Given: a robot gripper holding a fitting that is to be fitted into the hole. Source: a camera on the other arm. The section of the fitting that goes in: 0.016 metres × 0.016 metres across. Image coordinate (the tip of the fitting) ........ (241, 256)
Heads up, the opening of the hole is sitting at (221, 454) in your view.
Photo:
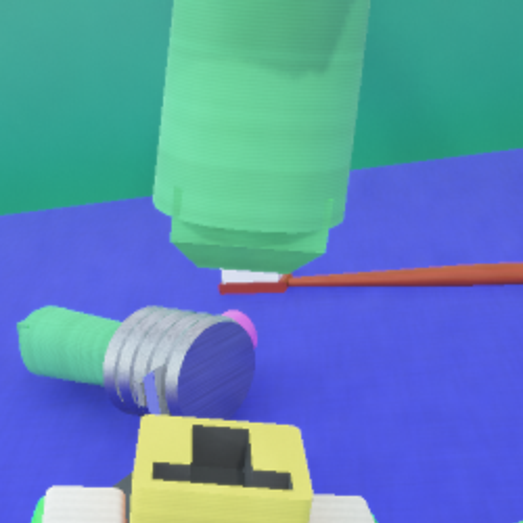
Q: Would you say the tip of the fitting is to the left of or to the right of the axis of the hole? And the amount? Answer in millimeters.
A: 0 mm

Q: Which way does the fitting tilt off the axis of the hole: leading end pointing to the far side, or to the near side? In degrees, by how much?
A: 3° to the far side

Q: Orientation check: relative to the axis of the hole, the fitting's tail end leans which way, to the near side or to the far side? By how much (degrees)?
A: 3° to the near side

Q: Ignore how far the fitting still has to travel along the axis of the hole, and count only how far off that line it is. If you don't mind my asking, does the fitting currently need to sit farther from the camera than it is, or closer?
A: closer

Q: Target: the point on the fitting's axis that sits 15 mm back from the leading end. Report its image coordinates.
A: (258, 114)

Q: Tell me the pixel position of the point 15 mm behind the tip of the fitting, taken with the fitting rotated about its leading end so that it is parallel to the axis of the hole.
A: (257, 113)

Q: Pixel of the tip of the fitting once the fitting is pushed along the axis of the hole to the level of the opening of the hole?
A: (221, 442)
